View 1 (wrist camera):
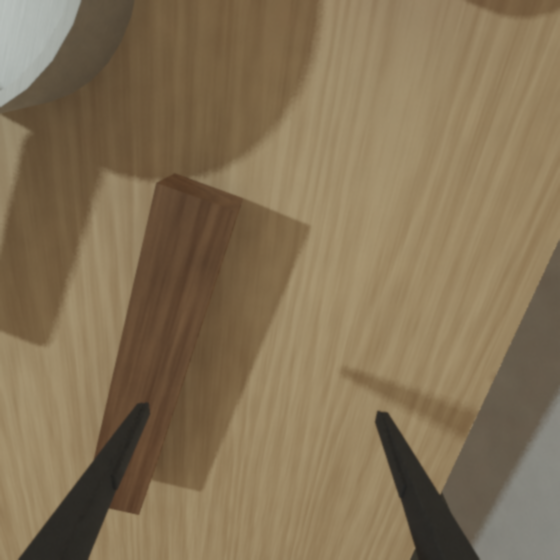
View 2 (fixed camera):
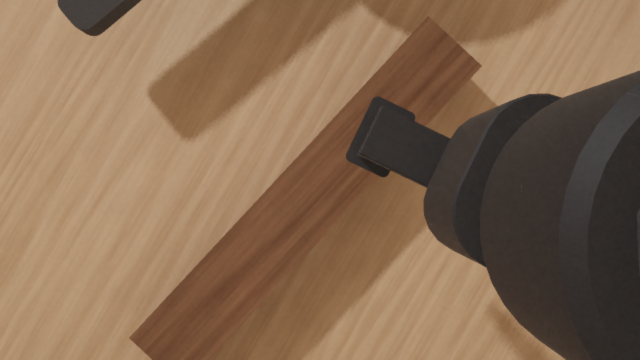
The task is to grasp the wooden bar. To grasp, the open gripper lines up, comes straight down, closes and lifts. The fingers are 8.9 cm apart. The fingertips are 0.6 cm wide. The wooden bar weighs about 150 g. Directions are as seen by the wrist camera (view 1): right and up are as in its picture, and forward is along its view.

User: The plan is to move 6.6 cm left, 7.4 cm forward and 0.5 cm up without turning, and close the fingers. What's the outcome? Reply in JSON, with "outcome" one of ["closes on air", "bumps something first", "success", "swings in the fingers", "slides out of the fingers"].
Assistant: {"outcome": "success"}

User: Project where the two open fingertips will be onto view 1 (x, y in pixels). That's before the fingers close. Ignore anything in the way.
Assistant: (83, 355) and (232, 361)

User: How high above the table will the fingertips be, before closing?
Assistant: 1.1 cm
